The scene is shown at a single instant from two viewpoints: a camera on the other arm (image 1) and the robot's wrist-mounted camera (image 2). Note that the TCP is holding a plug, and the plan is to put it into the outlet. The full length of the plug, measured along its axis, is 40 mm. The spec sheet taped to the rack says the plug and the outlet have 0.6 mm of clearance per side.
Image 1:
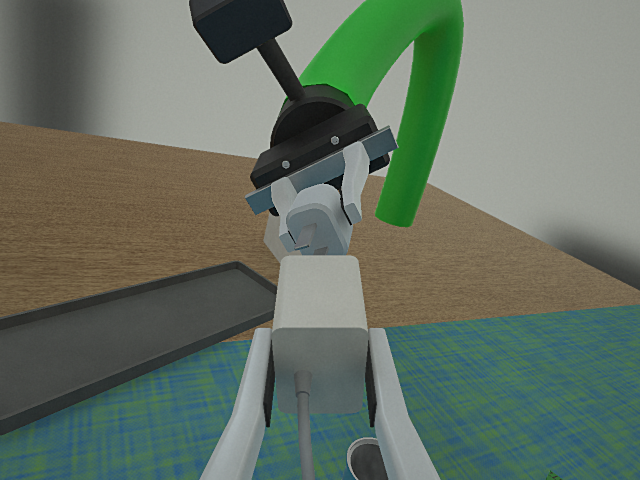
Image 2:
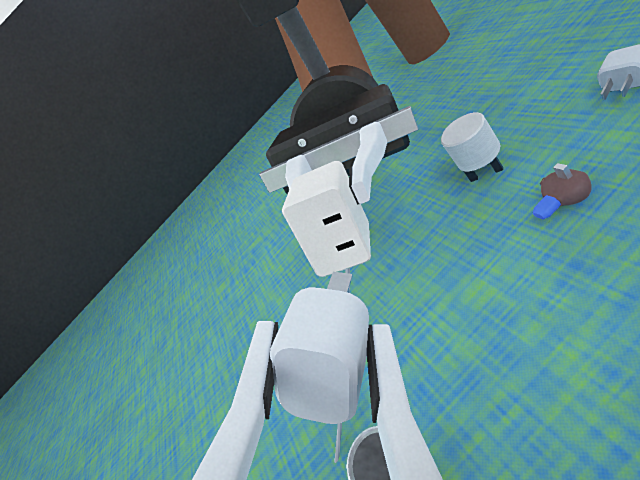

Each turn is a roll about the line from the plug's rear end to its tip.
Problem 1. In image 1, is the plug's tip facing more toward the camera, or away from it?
toward
